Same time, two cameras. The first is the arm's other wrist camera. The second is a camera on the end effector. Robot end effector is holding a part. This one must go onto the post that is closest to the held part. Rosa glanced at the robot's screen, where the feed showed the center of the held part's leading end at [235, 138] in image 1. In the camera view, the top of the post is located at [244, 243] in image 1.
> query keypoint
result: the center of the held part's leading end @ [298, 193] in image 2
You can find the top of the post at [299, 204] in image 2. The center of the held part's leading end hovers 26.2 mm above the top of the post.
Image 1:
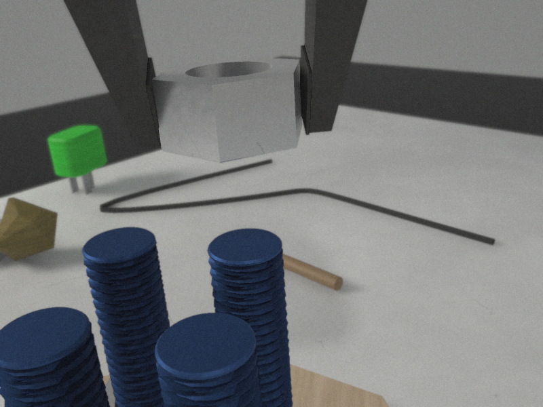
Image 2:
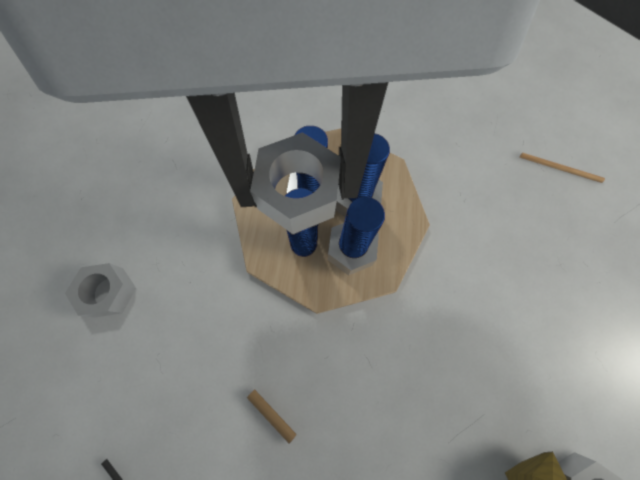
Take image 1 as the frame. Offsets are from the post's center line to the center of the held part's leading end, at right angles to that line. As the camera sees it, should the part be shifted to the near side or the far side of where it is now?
the near side

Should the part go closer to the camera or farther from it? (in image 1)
Closer
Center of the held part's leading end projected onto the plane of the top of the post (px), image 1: [244, 232]
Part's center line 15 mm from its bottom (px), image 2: [296, 176]
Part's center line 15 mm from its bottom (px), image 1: [229, 77]
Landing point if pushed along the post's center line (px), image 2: [300, 216]
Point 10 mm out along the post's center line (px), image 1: [241, 208]
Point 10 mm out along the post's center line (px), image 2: [299, 196]

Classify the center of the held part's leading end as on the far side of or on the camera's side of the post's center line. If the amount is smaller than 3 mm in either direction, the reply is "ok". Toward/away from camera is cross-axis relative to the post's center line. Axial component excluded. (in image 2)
Camera's side

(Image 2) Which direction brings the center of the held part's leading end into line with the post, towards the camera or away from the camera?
Away
